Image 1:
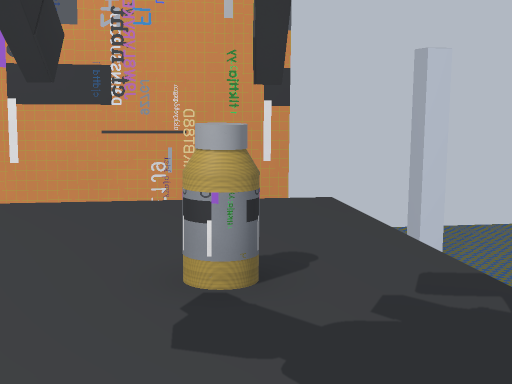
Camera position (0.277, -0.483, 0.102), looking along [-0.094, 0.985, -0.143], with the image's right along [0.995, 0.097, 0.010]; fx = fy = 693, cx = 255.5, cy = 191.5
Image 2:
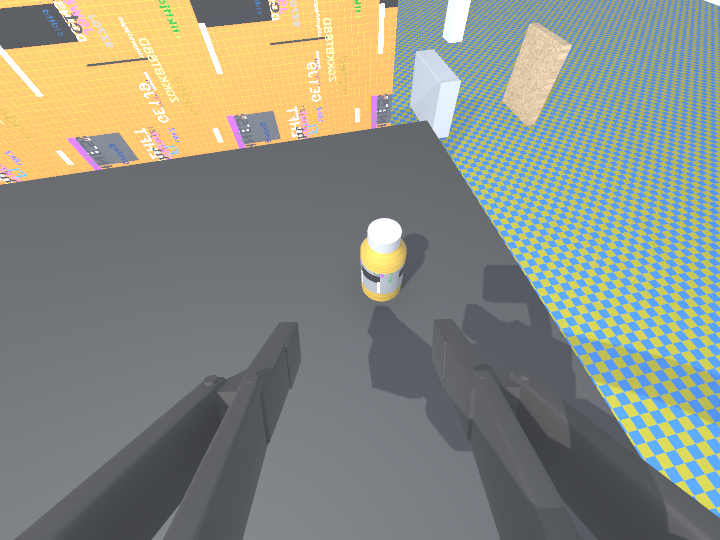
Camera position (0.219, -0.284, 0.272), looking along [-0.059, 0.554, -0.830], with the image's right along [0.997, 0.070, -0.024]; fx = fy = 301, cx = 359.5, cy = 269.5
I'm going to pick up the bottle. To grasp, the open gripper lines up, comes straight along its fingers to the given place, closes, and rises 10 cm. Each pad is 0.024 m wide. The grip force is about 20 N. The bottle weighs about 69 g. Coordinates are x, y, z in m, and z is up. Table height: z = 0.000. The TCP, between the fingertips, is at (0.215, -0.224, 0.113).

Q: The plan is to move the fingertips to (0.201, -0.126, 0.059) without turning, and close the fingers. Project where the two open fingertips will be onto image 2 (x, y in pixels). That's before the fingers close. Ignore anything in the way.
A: (316, 256) and (398, 254)

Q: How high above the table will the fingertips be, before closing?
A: 0.059 m

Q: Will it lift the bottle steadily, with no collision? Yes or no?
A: No

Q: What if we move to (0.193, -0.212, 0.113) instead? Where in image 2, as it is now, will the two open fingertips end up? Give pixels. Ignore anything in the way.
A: (266, 319) and (392, 316)

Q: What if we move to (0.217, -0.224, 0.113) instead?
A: (303, 342) and (436, 339)

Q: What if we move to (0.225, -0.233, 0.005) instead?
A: (335, 399) and (423, 397)

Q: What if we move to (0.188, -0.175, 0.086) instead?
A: (282, 288) and (384, 286)
